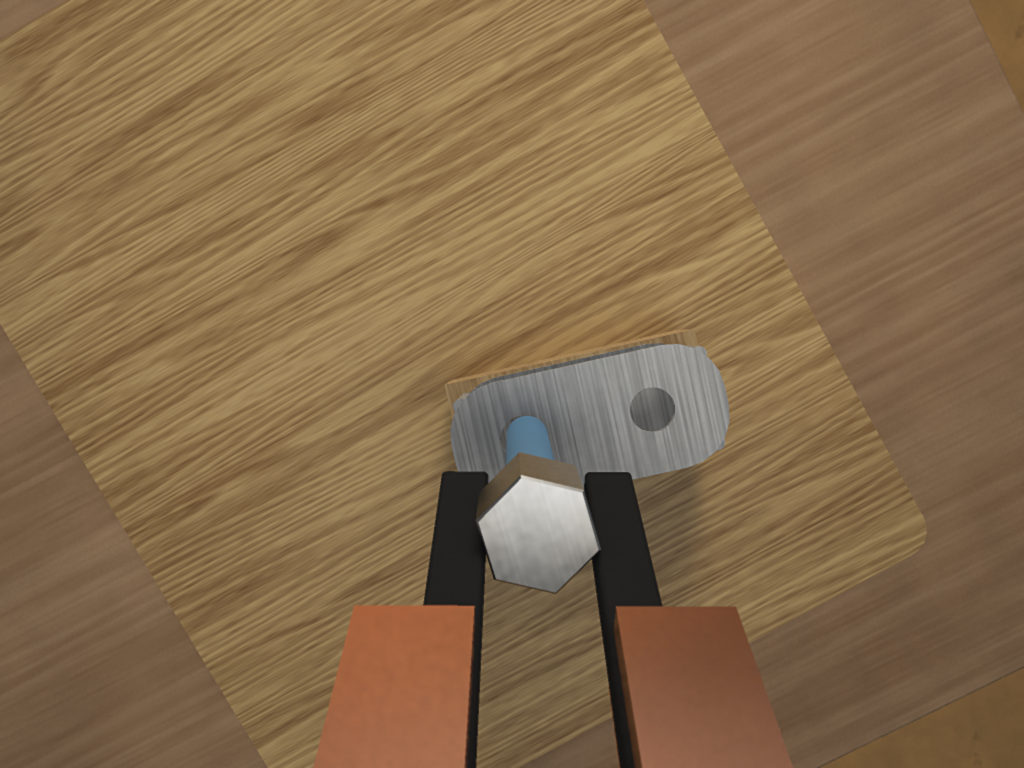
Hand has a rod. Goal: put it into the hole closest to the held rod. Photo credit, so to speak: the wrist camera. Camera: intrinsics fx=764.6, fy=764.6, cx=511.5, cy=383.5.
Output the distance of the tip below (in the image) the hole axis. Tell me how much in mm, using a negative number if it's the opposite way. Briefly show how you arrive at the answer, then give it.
Tip at (527, 436), hole at (523, 438)
Gap along the axis ≈ 2.5 mm
Pushed straight in, it lands at (527, 435)
Its miss has a component of 3.0 px up in the image
Scale that way ≈ 3.08 px/mm
Offset = 3.0 / 3.08 = 1.0 mm
So: -1.0

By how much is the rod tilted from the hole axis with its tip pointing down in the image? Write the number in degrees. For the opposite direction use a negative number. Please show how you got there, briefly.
Tip at (527, 436)
50 mm back along its center line: (532, 478)
If it were straight, that would be at (528, 462)
The difference has a component of 16.4 px down in the image
At about 3.89 px/mm, that's 16.4 / 3.89 = 4.2 mm
Its rear end leans asin(4.2 / 50) = 5° that way, so its tip points up in the image
So: -5

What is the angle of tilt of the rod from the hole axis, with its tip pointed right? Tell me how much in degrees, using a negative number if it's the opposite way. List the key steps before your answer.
Tip at (527, 436)
50 mm back along its center line: (532, 478)
If it were straight, that would be at (528, 462)
The difference has a component of 3.6 px right
At about 3.93 px/mm, that's 3.6 / 3.93 = 0.9 mm
Its rear end leans asin(0.9 / 50) = 1° that way, so its tip points left
So: -1
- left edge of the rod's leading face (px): (506, 436)
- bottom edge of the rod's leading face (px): (527, 456)
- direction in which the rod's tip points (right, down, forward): [-0.01, -0.15, 0.99]
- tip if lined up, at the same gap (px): (523, 439)
